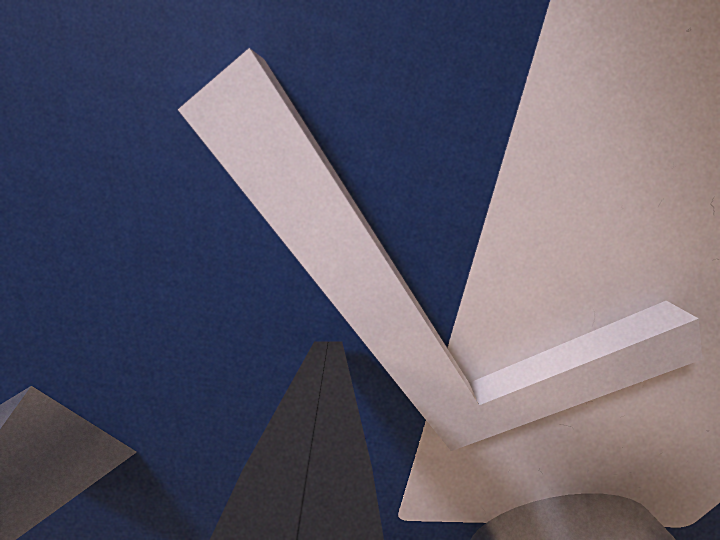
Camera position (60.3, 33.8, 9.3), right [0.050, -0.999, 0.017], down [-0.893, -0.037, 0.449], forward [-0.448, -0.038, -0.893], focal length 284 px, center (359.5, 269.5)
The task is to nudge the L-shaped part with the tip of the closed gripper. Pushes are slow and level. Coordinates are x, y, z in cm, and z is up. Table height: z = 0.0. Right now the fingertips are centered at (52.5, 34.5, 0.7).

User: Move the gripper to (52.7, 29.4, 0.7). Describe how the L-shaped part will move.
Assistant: It slides along with almost no turn.
